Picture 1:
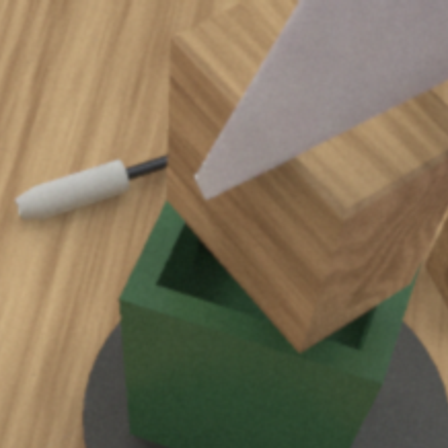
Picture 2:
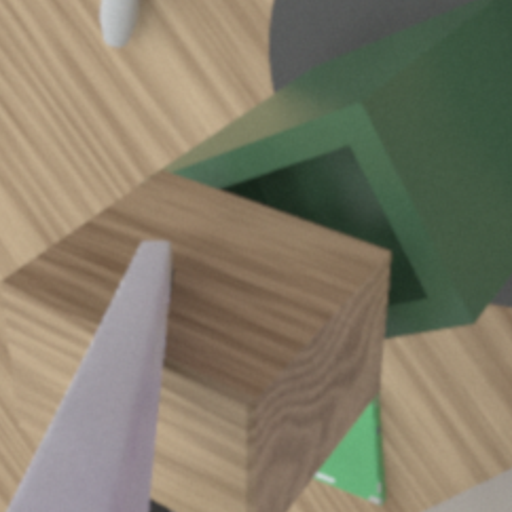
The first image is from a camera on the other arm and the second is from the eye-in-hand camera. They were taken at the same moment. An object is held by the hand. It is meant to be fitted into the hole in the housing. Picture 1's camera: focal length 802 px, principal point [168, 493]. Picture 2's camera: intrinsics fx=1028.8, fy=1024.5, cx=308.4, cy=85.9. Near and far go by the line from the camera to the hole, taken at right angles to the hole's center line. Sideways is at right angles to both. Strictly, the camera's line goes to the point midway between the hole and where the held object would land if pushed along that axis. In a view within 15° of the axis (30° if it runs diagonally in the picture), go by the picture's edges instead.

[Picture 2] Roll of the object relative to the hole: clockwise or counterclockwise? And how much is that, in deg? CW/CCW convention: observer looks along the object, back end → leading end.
34.1° clockwise
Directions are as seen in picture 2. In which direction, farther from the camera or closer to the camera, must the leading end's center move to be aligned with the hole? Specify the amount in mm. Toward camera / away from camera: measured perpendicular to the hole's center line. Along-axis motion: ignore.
0.3 mm farther
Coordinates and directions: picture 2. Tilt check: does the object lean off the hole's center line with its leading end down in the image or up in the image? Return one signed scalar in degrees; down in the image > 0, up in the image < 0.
-0.9
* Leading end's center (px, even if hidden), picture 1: [285, 243]
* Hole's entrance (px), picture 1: [278, 264]
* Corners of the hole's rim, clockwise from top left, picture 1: [201, 185], [397, 244], [361, 351], [155, 285]
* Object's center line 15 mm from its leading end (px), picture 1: [299, 185]
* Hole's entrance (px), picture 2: [291, 248]
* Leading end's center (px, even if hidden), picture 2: [271, 275]
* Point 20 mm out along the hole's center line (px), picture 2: [218, 313]
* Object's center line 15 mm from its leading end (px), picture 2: [215, 327]
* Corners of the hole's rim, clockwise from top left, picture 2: [173, 204], [349, 144], [428, 298], [243, 334]
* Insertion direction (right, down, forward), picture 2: [0.53, -0.37, 0.76]
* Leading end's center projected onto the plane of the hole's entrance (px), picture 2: [297, 251]
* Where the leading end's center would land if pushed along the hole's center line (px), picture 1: [279, 268]
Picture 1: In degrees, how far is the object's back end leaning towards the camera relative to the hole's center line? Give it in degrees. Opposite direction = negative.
0.7
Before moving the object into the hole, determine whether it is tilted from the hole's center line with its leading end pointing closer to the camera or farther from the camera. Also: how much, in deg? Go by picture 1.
0.7° farther
